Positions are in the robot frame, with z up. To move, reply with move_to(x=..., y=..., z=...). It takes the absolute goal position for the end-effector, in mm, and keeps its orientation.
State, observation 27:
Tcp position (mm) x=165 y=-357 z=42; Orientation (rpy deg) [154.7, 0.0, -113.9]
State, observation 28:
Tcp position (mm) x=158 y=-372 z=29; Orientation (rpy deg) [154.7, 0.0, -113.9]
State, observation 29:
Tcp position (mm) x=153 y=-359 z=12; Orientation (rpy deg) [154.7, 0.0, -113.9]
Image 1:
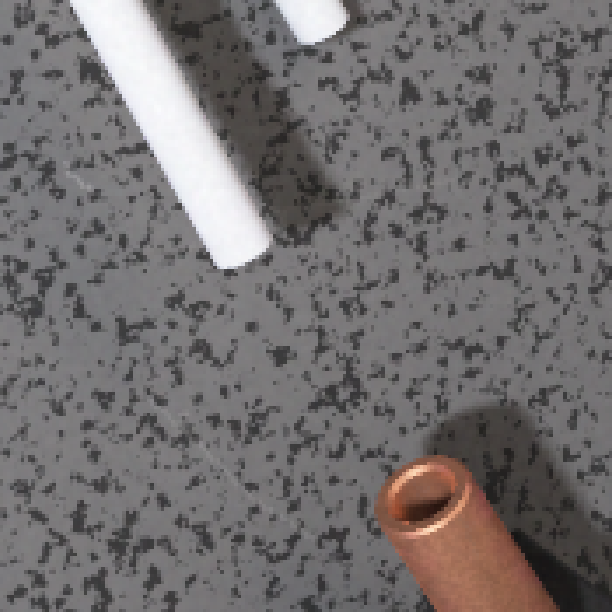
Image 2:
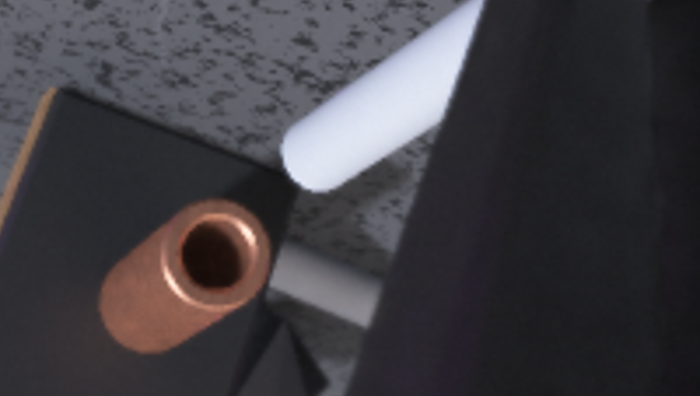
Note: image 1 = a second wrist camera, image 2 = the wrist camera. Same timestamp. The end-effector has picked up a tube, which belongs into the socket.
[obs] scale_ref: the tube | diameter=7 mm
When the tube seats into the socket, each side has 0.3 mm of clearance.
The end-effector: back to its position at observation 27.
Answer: move_to(x=165, y=-357, z=42)
